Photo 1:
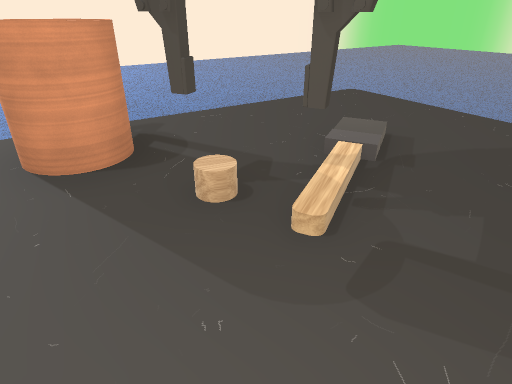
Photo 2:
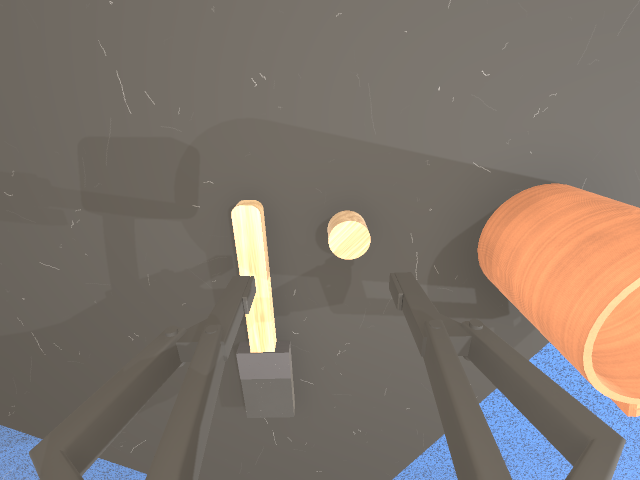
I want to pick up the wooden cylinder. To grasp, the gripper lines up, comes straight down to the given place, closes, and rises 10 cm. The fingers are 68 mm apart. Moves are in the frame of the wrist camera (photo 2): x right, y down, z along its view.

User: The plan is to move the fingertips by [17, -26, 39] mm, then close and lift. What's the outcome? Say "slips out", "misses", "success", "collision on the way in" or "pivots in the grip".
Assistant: success
